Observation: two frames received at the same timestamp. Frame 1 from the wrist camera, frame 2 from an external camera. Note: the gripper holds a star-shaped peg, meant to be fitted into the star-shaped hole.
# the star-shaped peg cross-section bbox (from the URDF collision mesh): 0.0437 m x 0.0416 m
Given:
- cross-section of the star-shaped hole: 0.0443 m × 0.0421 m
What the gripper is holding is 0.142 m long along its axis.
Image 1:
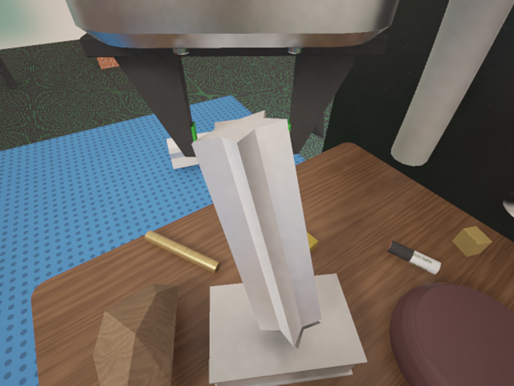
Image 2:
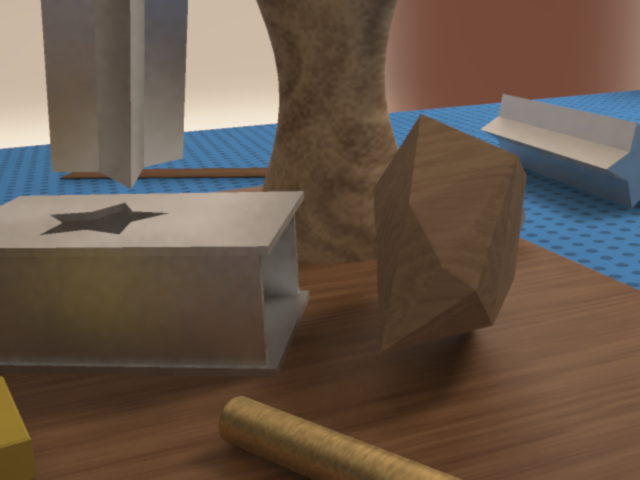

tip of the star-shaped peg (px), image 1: (289, 315)
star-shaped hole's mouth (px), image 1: (291, 316)
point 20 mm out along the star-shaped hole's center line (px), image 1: (294, 306)
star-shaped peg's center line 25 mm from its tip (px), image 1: (283, 292)
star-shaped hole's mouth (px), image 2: (101, 219)
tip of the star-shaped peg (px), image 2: (114, 154)
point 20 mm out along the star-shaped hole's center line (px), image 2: (93, 161)
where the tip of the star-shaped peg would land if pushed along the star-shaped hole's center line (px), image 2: (121, 214)
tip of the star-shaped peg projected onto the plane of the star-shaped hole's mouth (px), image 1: (286, 326)
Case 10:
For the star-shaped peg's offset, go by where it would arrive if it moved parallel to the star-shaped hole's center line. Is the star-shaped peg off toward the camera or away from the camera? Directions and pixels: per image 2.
away from the camera
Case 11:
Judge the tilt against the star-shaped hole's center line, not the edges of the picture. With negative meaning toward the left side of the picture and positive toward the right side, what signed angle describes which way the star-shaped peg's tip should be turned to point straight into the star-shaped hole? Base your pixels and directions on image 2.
+5°
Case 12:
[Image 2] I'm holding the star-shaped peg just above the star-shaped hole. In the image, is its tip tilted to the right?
No
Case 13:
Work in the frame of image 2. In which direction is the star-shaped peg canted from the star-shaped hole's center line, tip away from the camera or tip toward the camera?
away
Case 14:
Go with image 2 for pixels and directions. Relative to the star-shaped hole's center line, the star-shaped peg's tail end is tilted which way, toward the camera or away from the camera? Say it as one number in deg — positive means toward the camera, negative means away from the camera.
20
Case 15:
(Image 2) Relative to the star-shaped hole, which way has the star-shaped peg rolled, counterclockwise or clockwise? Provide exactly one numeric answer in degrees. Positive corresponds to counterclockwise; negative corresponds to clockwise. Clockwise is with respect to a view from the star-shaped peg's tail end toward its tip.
-3
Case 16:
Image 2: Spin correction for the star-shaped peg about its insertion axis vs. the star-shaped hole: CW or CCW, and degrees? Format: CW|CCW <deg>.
CCW 3
